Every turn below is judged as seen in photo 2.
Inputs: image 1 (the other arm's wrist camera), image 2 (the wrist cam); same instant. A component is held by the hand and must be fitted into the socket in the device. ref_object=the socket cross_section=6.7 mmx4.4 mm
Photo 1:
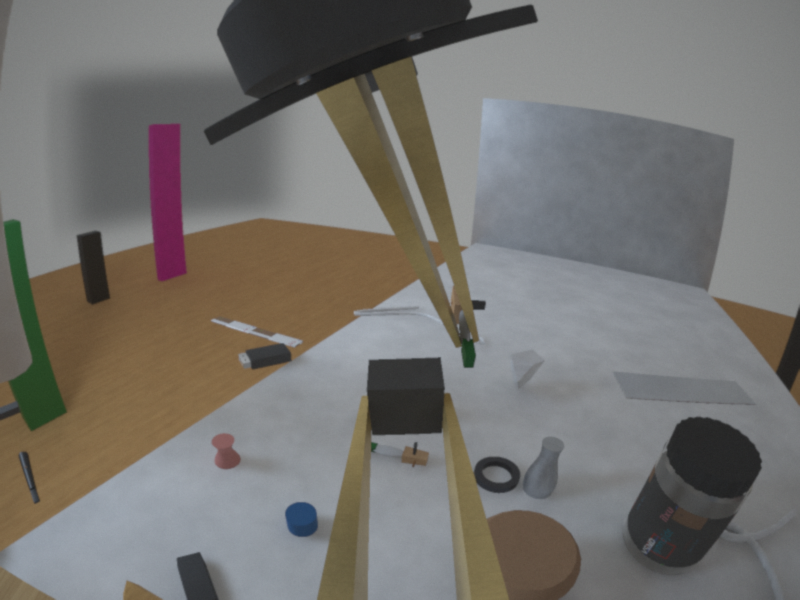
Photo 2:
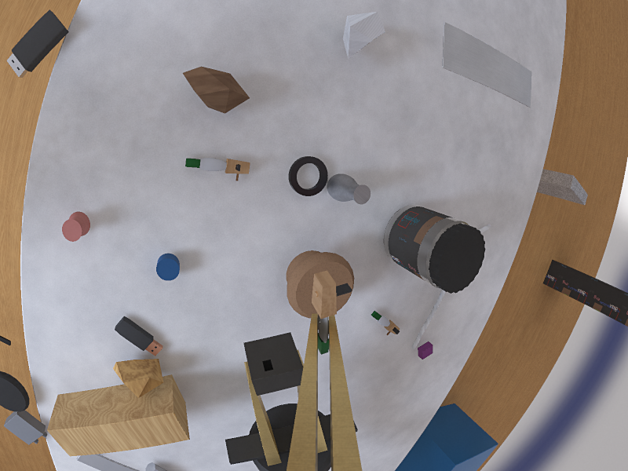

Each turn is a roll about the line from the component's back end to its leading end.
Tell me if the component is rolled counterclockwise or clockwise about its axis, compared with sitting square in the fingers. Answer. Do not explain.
counterclockwise
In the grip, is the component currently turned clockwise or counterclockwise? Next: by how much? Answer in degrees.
23° counterclockwise
